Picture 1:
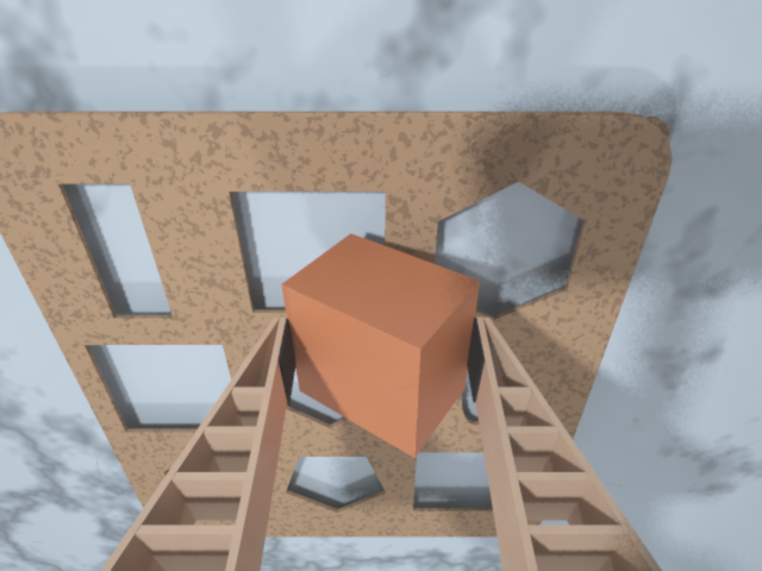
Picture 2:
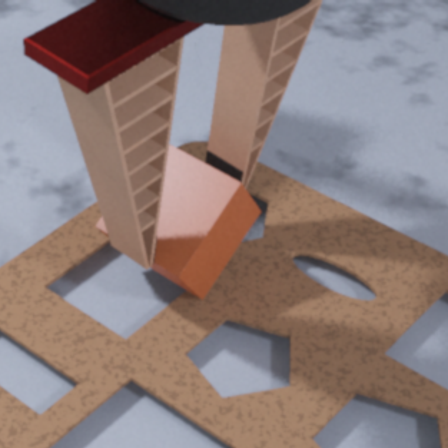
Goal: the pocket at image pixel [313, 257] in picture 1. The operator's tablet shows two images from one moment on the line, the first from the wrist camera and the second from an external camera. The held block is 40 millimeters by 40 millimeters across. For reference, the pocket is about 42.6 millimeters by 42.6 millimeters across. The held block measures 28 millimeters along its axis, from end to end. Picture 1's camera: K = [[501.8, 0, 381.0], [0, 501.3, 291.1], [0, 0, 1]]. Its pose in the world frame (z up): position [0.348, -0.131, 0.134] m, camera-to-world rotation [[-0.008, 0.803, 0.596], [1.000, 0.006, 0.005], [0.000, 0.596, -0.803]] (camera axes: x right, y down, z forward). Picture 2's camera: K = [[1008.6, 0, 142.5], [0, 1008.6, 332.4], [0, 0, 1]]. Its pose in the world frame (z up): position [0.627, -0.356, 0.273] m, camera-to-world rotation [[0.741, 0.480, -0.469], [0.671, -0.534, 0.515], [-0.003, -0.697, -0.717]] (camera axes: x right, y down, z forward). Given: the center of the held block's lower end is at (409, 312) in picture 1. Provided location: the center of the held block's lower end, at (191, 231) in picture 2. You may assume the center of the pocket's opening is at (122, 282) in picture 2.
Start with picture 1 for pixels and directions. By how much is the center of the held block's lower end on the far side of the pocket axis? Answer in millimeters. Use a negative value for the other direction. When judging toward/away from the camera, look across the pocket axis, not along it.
8.3
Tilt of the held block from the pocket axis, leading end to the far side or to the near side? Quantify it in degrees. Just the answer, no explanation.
near side, 5°
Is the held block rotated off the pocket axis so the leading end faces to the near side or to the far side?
near side
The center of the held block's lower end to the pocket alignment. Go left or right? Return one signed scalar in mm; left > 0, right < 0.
29.1
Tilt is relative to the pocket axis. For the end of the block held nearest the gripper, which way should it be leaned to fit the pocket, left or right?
right
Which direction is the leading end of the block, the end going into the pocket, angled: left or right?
right
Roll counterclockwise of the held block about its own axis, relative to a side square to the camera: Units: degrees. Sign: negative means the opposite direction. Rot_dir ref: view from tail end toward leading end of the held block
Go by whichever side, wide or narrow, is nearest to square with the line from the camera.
31
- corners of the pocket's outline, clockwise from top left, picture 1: (228, 191), (385, 191), (384, 313), (252, 313)
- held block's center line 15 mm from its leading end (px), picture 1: (379, 342)
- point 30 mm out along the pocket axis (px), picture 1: (300, 322)
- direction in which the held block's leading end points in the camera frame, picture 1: [0.57, -0.52, 0.64]
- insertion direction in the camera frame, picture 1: [0.00, -0.60, 0.80]
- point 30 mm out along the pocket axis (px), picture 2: (120, 222)
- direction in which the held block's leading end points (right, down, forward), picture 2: [0.35, 0.25, 0.90]
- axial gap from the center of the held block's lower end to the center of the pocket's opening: 13.3 mm
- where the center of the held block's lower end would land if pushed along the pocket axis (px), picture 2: (190, 257)
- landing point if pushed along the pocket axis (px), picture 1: (407, 285)
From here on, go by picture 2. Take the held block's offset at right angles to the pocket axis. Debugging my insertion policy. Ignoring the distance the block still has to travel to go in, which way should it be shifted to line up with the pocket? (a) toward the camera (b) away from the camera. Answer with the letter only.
a
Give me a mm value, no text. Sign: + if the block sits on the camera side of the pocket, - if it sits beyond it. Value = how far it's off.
-14.8
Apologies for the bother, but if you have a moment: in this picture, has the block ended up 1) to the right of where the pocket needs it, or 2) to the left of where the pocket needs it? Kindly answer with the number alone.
1
